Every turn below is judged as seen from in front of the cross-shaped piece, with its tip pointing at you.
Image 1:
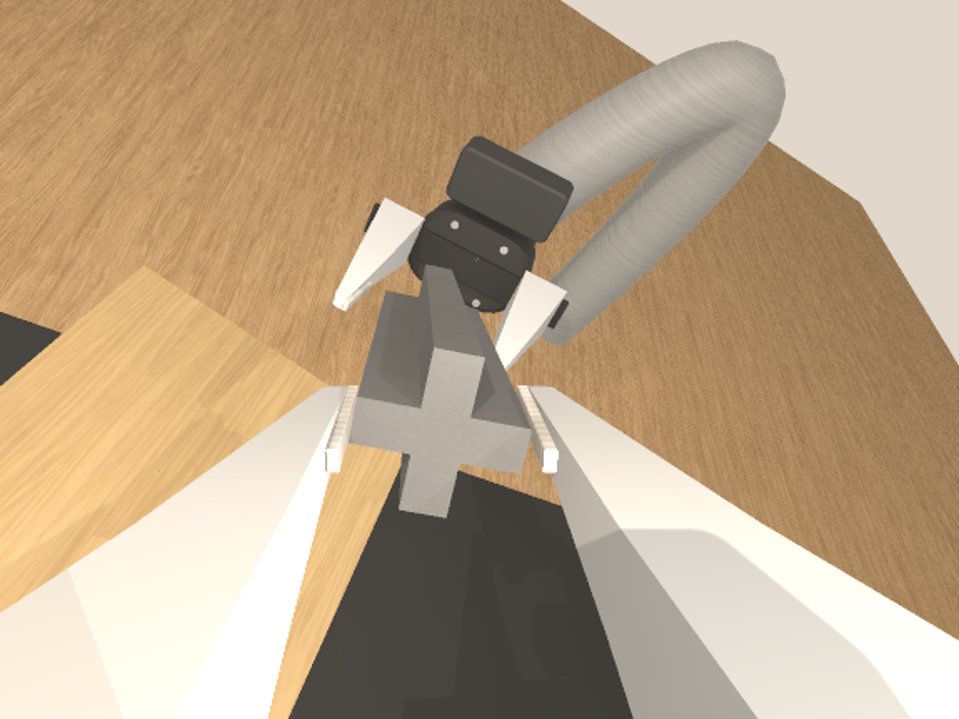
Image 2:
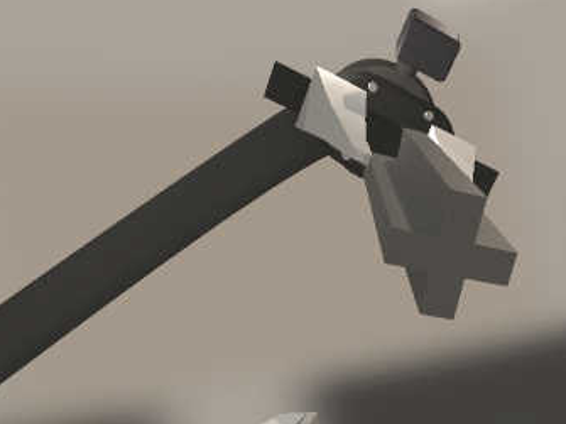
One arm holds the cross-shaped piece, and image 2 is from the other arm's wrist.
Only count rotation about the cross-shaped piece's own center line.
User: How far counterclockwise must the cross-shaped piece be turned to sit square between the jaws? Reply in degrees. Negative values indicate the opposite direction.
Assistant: -12
